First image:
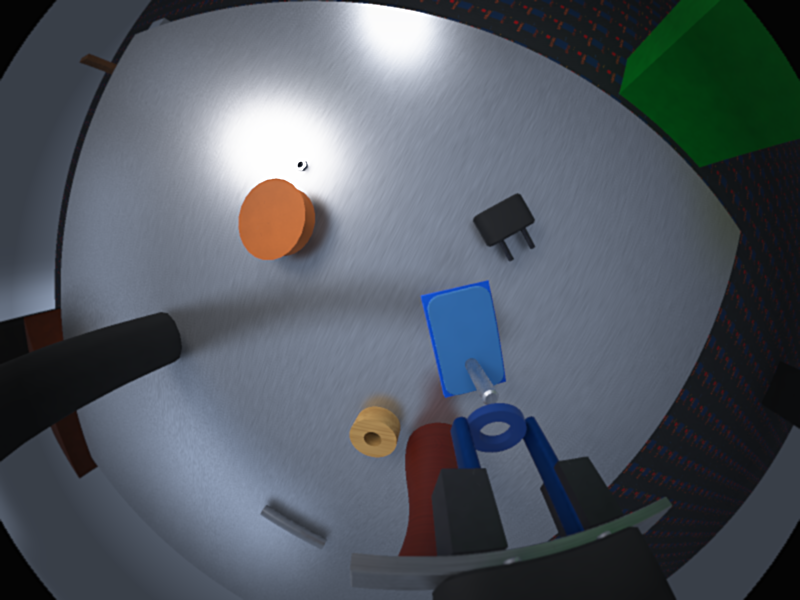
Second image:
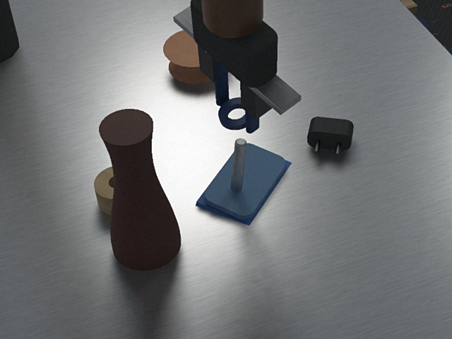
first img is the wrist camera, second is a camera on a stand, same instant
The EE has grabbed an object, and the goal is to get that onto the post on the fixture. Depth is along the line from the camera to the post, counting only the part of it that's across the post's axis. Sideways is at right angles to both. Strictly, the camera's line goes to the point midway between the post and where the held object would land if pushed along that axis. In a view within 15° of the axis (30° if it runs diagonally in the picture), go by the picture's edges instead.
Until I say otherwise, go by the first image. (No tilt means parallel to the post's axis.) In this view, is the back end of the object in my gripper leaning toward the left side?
Yes
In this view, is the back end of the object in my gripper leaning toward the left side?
Yes
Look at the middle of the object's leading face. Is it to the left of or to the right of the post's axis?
Left
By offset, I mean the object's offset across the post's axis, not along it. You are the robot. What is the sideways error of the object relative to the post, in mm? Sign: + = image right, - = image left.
-4.9 mm
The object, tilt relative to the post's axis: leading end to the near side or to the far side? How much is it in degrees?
Near side, 8°
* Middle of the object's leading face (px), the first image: (494, 424)
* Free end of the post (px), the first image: (491, 398)
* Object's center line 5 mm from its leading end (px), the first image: (495, 432)
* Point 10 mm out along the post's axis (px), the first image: (495, 406)
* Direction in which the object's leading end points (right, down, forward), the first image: [0.17, -0.35, 0.92]
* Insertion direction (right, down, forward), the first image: [0.04, -0.12, 0.99]
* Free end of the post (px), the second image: (240, 141)
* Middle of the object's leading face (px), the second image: (237, 116)
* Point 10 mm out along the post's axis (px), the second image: (241, 132)
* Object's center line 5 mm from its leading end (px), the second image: (236, 112)
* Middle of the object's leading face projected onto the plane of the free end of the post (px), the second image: (235, 139)
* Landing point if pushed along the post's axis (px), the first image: (482, 401)
